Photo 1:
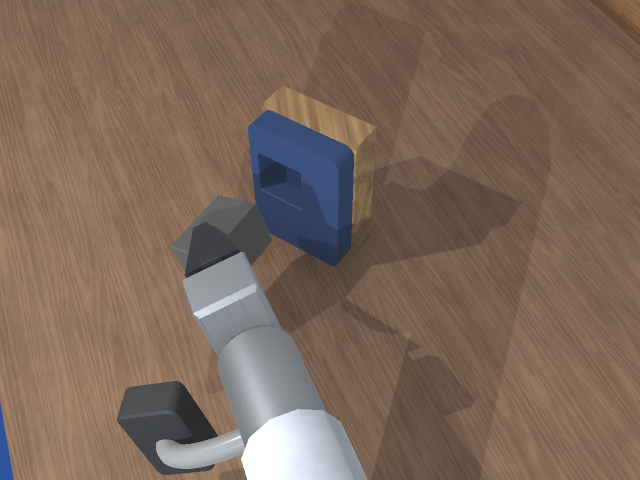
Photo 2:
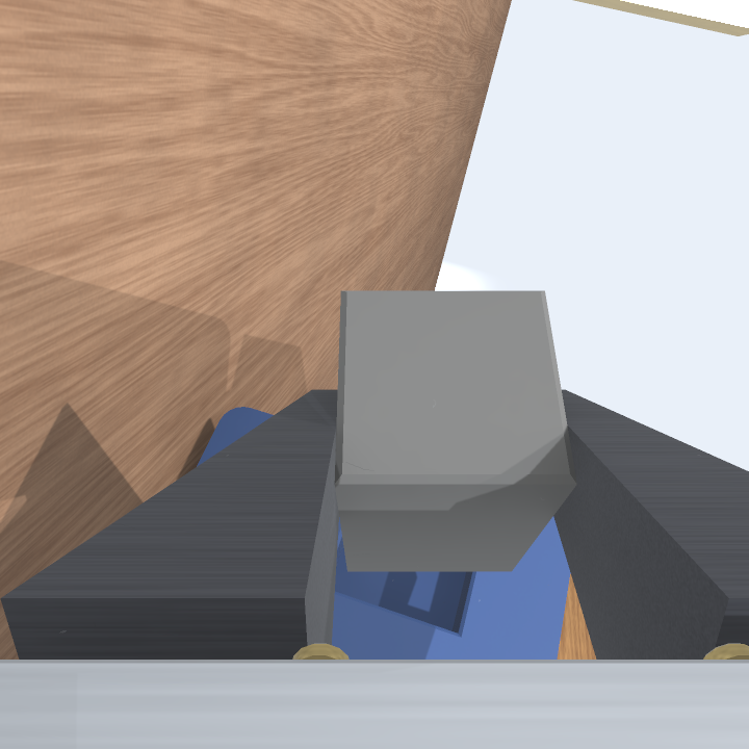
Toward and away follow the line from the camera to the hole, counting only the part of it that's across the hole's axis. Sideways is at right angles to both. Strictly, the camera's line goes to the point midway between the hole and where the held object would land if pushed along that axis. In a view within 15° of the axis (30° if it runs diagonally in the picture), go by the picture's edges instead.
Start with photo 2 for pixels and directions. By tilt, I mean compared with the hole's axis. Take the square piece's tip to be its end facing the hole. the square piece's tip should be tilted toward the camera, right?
yes
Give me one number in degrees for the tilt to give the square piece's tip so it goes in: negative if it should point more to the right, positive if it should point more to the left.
+2°
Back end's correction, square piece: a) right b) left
a
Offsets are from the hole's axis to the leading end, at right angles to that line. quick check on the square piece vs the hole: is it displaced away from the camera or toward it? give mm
toward the camera, 1 mm
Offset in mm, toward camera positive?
1 mm
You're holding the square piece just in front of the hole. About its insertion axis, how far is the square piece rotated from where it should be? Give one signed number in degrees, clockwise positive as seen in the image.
-18°
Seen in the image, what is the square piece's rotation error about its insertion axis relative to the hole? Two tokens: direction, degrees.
anticlockwise 18
